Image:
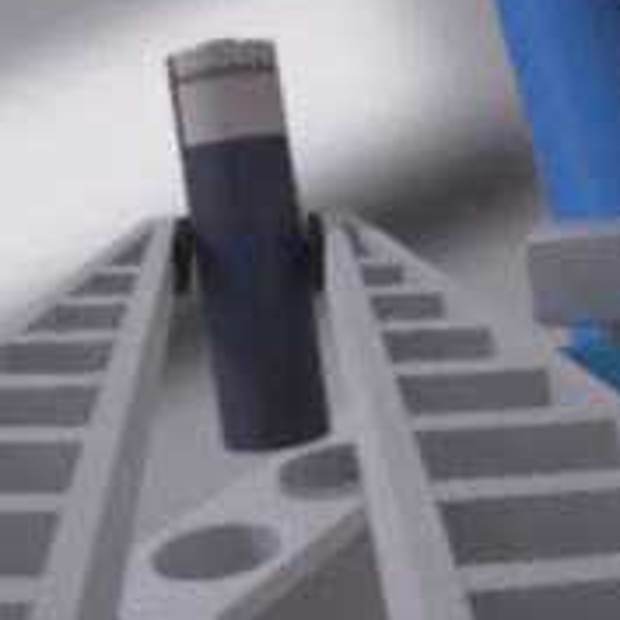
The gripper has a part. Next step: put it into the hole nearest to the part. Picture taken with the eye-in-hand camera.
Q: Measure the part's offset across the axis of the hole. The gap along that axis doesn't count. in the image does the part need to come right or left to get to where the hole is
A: right
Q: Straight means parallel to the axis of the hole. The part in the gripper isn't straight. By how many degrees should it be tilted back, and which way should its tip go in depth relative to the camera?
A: 6°, tip away from the camera
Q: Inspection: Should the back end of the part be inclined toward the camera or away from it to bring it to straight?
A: The back end should be inclined 6° toward the camera.
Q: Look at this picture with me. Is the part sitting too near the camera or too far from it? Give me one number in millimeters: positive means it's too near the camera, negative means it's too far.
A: +4.8 mm
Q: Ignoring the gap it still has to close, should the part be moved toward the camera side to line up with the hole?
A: No
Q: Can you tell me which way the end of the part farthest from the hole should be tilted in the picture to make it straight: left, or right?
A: Left
